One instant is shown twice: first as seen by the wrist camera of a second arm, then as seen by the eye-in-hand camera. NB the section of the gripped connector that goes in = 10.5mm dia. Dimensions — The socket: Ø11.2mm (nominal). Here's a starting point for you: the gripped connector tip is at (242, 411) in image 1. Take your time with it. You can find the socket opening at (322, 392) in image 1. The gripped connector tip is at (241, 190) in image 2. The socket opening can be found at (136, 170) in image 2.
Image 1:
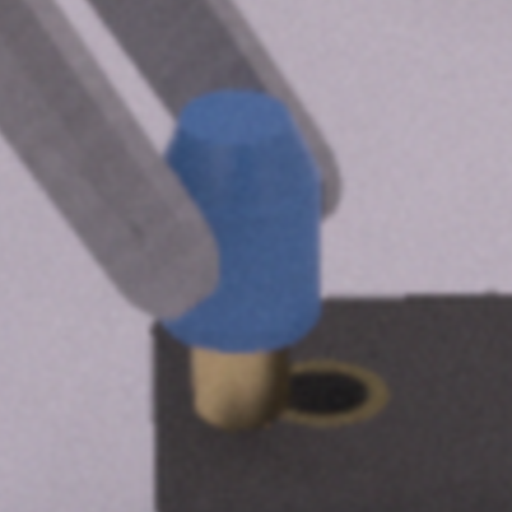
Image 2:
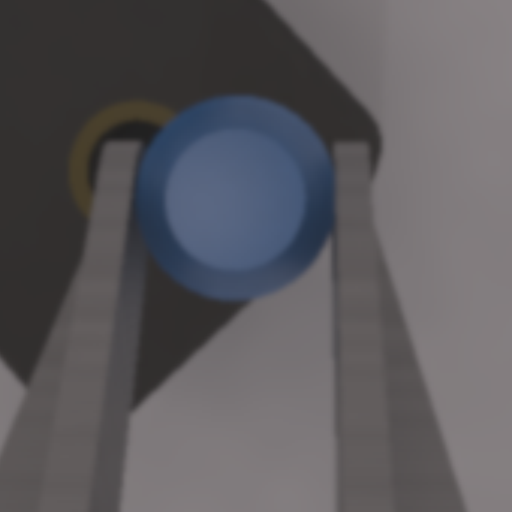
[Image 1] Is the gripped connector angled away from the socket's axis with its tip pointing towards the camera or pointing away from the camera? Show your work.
If it were straight, the gripped connector would be seen about 60° from end-on
It's seen about 53° from end-on
Its tail end leans 60 - 53 = 7° towards the camera, so its tip points away from the camera
So: Away
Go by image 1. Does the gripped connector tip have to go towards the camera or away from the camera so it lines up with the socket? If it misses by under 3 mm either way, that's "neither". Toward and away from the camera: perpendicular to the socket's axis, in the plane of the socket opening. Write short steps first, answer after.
Image 1: tip at (242, 411), socket at (322, 392)
Image 2: tip at (241, 190), socket at (136, 170)
Let g be the gap along the axis, d the offset away from image 1's camera, and s the offset to the right in image 1
s ≈ -9.0 mm
In image 1 it looks -2.2 mm out along the axis: 0.87 g + 0.49 d + 0.01 s = -2.2
In image 2 it looks -10.0 mm out along the axis: 0.21 g + 0.93 d + 0.32 s = -10.0
Solving: g = 2.2 mm, d = -8.1 mm
So: Away
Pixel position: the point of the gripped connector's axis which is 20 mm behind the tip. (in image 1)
(238, 260)
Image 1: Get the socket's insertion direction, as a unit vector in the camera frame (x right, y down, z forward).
[-0.01, 0.87, 0.50]
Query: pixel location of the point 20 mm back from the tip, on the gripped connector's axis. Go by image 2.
(238, 194)
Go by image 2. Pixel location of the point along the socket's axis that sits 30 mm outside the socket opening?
(68, 193)
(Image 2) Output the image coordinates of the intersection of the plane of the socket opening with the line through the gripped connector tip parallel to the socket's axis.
(243, 188)
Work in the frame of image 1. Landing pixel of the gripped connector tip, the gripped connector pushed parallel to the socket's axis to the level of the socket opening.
(242, 428)
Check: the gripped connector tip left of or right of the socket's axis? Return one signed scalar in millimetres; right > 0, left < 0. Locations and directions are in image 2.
12.0
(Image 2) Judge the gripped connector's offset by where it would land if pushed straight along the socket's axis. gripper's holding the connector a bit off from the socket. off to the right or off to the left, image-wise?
to the right
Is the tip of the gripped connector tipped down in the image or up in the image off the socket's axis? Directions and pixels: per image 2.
Down
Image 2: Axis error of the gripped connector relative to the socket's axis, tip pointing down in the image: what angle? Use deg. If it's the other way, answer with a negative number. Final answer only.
4
